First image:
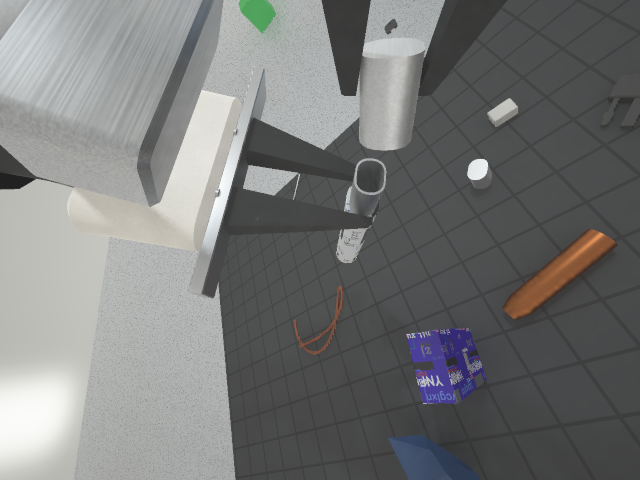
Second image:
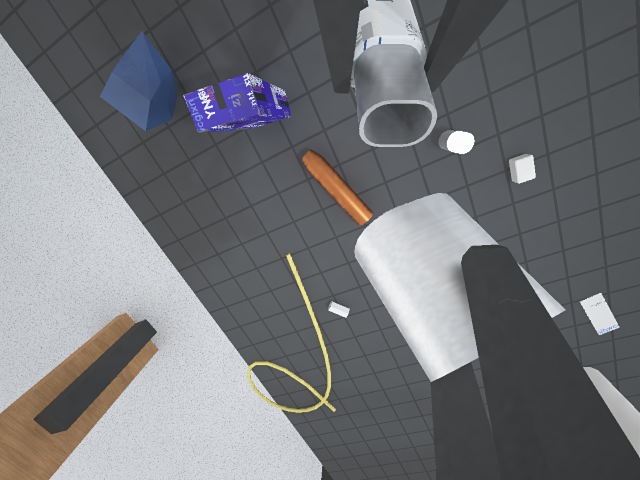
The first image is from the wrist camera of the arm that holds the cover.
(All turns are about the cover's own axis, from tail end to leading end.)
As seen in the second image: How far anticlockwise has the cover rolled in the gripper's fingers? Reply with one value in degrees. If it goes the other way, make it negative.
-9
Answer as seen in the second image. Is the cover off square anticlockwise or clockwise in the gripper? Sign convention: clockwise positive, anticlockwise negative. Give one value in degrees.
9
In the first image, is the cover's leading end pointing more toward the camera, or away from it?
Away
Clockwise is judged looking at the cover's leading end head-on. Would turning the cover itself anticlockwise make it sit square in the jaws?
No
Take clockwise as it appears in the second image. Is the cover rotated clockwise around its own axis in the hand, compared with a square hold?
Yes
